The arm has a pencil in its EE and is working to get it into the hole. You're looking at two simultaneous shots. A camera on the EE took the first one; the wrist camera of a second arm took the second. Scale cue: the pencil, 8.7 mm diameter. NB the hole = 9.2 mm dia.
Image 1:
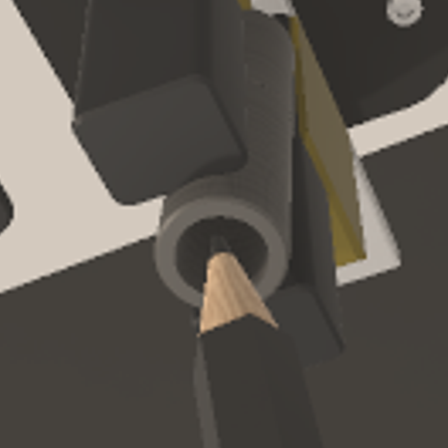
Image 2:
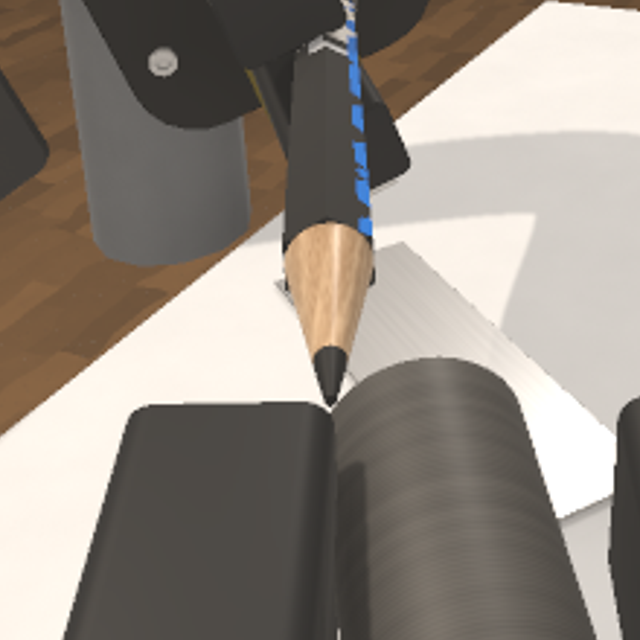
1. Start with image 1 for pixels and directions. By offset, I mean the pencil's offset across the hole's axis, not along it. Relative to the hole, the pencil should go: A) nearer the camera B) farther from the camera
B
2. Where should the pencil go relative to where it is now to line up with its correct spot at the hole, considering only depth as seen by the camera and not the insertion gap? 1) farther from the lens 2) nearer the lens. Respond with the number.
1
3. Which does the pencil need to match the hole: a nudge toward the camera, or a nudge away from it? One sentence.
It needs a nudge away from the camera.
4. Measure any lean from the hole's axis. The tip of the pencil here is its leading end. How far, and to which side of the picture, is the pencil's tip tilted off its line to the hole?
9° to the left
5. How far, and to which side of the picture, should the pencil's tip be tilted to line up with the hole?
9° to the right
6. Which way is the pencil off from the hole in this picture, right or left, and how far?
Left, 0.6 mm
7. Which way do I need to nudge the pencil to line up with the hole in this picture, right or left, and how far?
Right, 0.6 mm
